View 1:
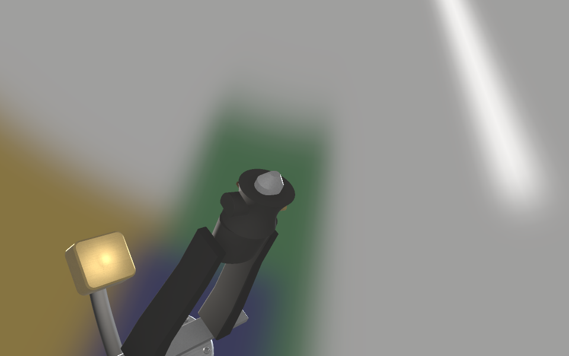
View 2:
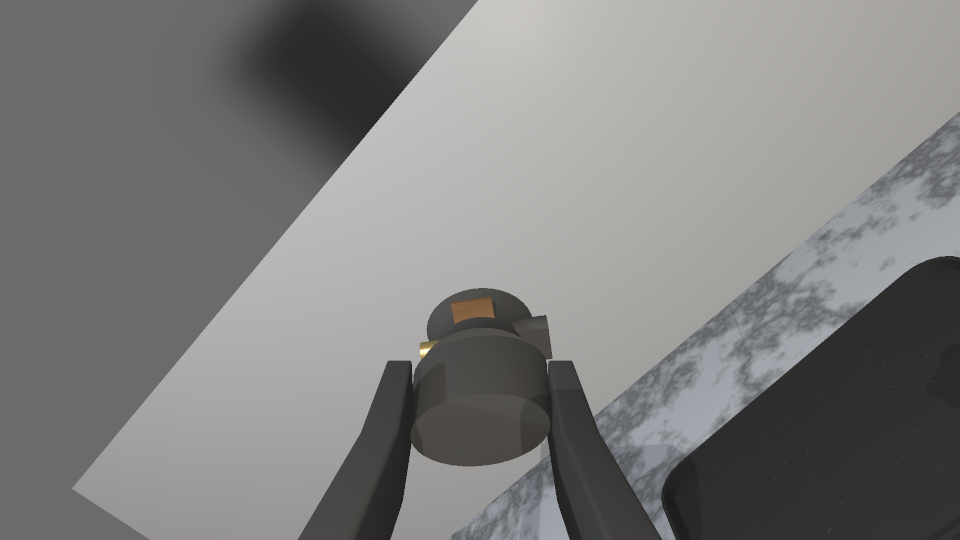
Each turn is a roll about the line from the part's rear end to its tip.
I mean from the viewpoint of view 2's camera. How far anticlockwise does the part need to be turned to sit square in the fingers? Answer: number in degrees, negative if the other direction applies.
-9
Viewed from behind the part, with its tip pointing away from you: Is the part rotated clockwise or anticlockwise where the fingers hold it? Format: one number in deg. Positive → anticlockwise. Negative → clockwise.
9
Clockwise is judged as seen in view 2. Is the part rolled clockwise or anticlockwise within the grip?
Anticlockwise
